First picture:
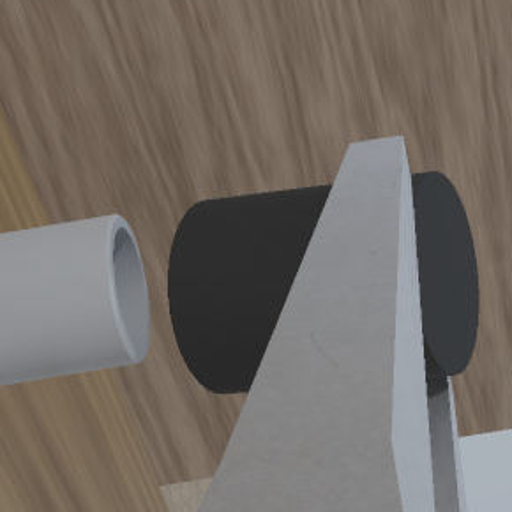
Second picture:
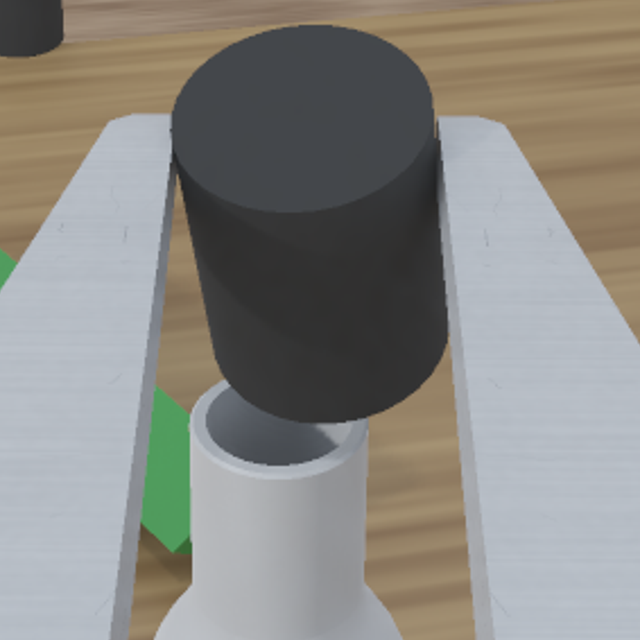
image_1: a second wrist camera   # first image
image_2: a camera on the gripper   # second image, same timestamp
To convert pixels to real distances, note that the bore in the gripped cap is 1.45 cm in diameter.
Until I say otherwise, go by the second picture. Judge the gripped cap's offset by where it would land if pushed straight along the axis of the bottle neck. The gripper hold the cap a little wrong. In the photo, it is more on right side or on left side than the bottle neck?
Right side

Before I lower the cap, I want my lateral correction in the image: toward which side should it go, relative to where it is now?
The left.

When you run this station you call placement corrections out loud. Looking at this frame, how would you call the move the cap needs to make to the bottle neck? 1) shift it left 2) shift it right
1

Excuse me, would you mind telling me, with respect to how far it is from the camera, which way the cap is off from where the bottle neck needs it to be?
Too far from the camera

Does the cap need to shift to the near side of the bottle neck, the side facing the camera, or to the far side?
near

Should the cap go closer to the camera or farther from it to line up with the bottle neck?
Closer

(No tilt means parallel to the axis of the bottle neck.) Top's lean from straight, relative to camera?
16° toward the camera.

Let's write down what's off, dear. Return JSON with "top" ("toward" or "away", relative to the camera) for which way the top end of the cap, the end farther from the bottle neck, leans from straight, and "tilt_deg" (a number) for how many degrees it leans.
{"top": "toward", "tilt_deg": 16}

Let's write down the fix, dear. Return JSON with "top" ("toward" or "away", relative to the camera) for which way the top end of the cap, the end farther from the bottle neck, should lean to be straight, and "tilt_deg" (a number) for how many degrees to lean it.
{"top": "away", "tilt_deg": 16}

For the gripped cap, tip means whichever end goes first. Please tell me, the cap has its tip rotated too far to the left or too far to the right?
Too far to the right.

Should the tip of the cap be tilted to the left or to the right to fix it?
The tip should be tilted to the left.
